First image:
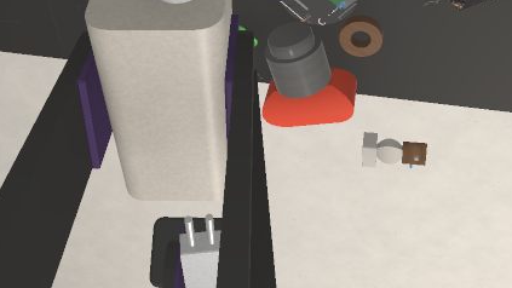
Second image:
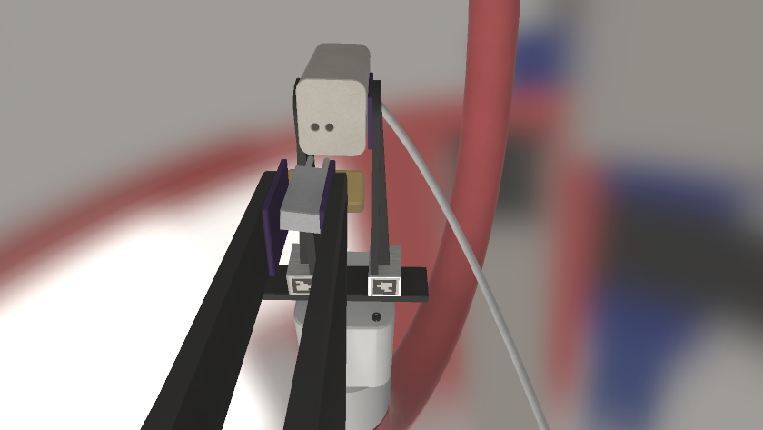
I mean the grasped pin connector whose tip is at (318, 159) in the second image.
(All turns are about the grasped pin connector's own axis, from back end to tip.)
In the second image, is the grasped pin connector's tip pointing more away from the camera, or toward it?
Away
